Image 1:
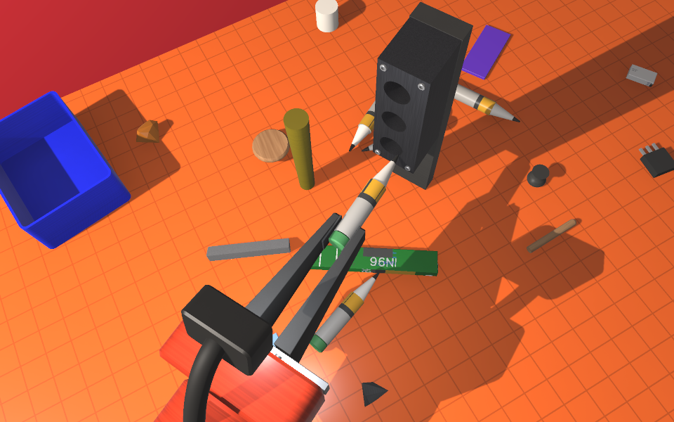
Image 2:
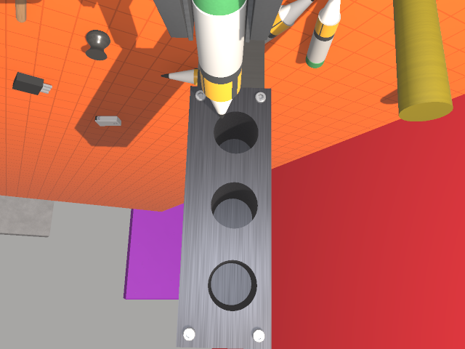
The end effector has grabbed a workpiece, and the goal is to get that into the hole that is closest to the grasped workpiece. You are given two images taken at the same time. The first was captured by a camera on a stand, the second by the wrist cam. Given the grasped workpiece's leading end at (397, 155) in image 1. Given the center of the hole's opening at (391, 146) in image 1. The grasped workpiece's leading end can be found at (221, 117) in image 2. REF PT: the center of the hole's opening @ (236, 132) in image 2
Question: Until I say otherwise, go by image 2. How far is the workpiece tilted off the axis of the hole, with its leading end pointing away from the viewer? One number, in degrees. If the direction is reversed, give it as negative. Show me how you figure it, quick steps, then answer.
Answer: If it were straight, the workpiece would be seen about 23° from end-on
It's seen about 25° from end-on
Its rear end leans 25 - 23 = 2° away from the viewer, so its leading end points toward the viewer
So: -2

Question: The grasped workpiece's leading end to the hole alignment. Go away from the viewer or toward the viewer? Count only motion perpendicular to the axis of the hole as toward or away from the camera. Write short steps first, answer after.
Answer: Image 2: leading end at (221, 117), hole at (236, 132)
Image 1: leading end at (397, 155), hole at (391, 146)
Let g be the gap along the axis, d the offset away from image 2's camera, and s the offset to the right in image 2
s ≈ -7.3 mm
In image 2 it looks 6.9 mm out along the axis: 0.35 g + 0.94 d + 0.05 s = 6.9
In image 1 it looks 2.8 mm out along the axis: 0.88 g + 0.46 d + 0.12 s = 2.8
Solving: g = 0.2 mm, d = 7.7 mm
So: toward

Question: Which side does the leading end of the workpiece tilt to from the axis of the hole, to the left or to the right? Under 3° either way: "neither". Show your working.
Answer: Leading end at (221, 117)
50 mm back along its center line: (220, 60)
If it were straight, that would be at (220, 65)
The difference has a component of 0.1 px to the left
At about 2.66 px/mm, that's 0.1 / 2.66 = 0.0 mm
Its rear end leans asin(0.0 / 50) = 0° that way
So: neither
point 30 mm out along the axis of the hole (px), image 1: (372, 173)
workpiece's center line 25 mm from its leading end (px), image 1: (382, 178)
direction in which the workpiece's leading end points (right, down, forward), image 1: [0.55, -0.78, 0.30]
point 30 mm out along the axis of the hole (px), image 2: (237, 107)
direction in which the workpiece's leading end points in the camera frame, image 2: [-0.02, 0.28, 0.96]
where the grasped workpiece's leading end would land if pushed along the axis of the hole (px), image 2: (221, 117)
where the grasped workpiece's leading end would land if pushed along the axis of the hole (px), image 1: (398, 155)

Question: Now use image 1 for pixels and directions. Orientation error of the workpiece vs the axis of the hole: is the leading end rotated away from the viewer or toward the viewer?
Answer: toward

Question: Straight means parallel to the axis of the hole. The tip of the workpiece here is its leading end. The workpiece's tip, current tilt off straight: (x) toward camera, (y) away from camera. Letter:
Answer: x
